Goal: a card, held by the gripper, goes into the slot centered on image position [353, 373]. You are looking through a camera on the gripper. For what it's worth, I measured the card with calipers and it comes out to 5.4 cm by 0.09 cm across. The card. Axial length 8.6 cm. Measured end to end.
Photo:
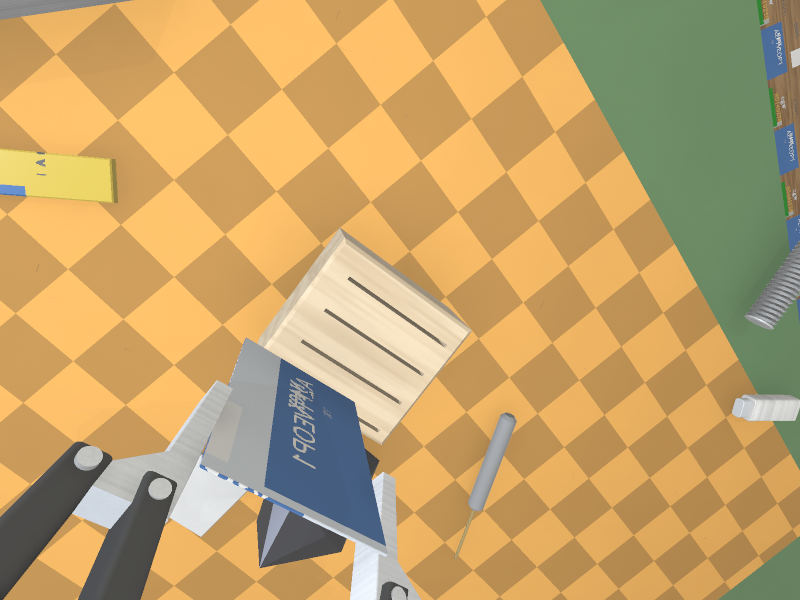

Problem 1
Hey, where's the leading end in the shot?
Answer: [302, 371]
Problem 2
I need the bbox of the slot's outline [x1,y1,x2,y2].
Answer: [301, 340, 401, 404]
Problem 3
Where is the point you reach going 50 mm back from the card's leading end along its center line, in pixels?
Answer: [301, 435]
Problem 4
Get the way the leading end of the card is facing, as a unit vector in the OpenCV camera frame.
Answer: [-0.20, -0.26, 0.95]
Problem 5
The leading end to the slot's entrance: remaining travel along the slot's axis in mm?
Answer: 6.5 mm
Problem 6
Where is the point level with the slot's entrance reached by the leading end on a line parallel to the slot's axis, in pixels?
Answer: [302, 365]
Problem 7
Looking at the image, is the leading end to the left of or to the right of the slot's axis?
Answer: Left
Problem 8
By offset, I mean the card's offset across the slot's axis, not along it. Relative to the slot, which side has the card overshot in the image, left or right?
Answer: Left
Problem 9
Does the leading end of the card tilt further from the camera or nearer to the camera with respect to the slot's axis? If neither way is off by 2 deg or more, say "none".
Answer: none
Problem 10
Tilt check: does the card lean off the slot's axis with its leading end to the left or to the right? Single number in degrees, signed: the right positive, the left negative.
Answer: -1
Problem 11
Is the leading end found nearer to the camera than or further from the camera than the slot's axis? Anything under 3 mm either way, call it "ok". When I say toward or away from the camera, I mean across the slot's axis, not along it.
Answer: Nearer
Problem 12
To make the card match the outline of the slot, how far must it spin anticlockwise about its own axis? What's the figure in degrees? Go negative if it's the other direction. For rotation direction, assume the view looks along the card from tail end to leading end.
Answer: 0
